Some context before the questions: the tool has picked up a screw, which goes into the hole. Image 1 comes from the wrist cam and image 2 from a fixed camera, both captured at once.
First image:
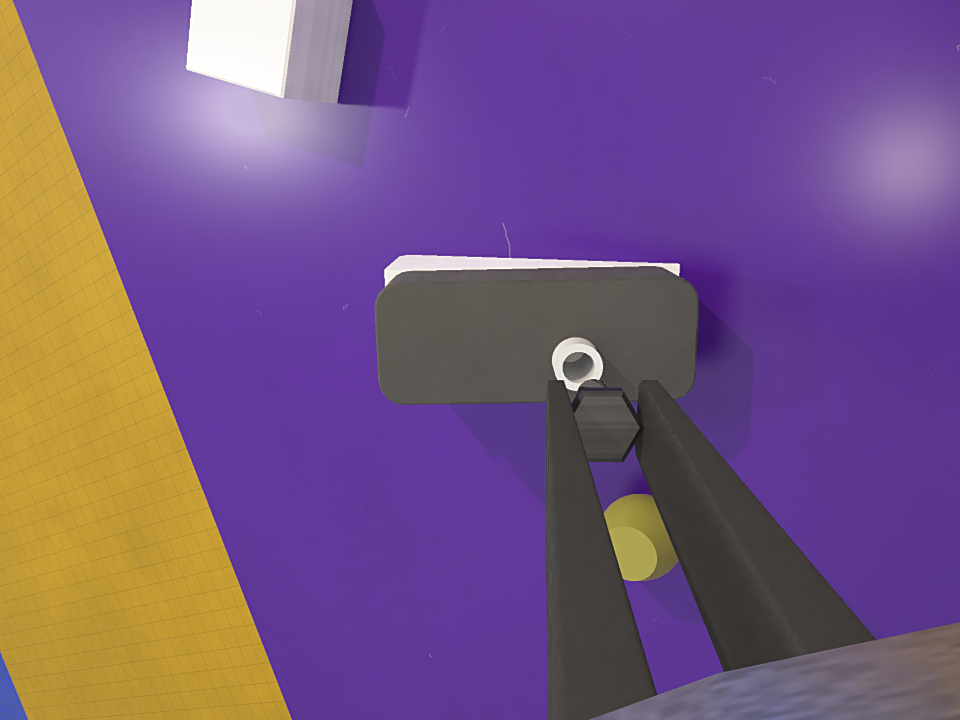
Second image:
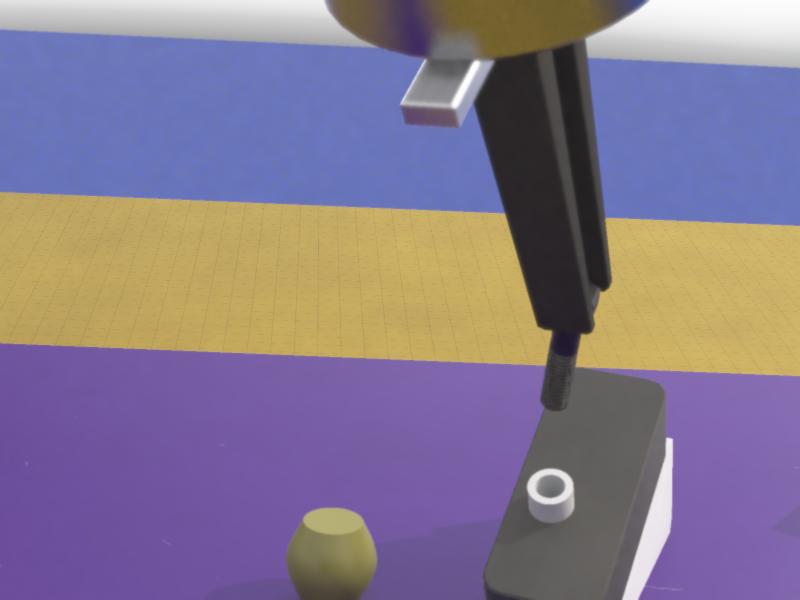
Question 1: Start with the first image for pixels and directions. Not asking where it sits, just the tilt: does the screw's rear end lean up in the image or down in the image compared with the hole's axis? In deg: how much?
up, 8°
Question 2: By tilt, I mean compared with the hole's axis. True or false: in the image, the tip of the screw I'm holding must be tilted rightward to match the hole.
False
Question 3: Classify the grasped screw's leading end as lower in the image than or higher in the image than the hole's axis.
higher
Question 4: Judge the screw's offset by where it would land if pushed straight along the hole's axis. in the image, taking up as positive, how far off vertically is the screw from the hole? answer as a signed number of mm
+3 mm
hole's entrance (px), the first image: (578, 367)
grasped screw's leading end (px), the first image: (593, 395)
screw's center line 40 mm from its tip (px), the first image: (602, 426)
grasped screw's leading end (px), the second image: (554, 401)
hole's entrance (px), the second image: (550, 486)
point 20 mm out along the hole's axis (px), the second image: (547, 440)
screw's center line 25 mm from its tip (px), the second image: (566, 335)
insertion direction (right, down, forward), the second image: [0.10, 0.71, 0.69]
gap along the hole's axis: 36 mm
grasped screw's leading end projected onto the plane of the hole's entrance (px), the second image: (559, 486)
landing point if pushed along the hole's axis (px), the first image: (576, 358)
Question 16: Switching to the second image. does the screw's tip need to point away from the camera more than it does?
yes
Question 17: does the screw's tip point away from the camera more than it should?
no
